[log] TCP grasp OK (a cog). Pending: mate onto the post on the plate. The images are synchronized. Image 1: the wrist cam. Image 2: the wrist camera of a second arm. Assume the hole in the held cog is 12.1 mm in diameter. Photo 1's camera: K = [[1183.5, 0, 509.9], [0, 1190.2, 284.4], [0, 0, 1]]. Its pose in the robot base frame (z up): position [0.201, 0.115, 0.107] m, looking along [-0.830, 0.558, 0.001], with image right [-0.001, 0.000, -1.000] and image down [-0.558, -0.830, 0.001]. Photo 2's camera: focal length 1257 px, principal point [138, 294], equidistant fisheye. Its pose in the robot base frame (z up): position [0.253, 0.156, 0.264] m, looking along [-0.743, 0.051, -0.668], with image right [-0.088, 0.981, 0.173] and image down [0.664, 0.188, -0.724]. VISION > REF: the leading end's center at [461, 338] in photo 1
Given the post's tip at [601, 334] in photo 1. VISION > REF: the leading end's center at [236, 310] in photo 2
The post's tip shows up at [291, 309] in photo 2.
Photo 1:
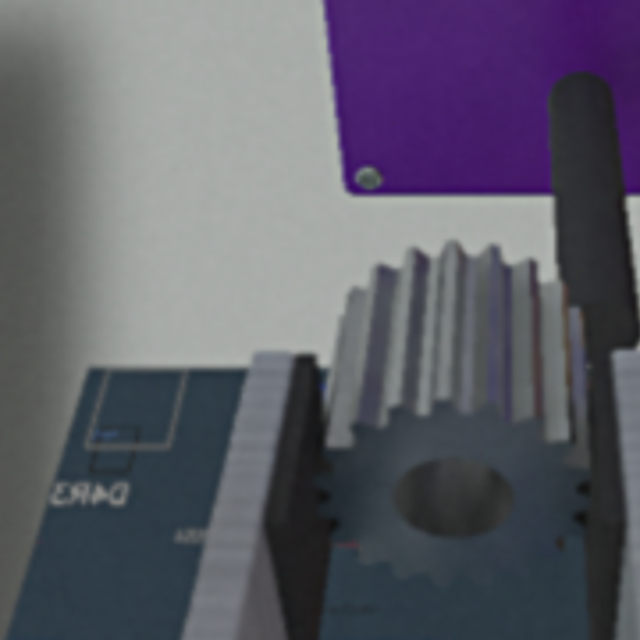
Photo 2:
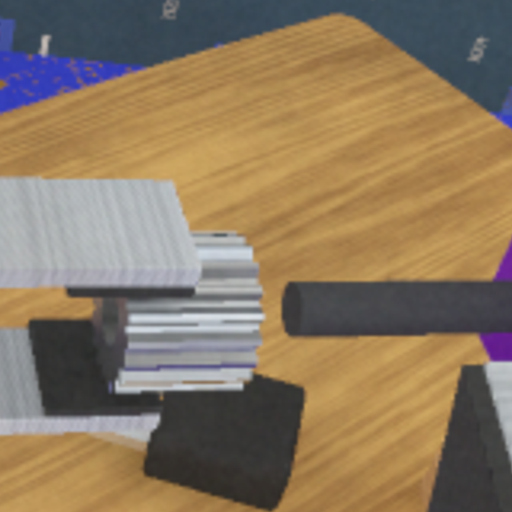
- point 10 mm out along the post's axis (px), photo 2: [246, 310]
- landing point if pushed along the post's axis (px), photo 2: [343, 309]
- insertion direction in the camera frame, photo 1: [0.00, -0.64, 0.77]
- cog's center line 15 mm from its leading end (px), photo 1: [456, 435]
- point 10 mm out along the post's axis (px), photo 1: [605, 385]
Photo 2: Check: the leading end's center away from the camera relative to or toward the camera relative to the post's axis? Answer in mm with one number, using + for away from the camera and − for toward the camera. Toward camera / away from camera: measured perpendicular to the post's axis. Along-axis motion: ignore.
-26
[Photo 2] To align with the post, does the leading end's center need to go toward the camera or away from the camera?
away
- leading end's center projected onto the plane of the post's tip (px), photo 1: [466, 226]
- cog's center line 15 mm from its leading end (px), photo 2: [156, 311]
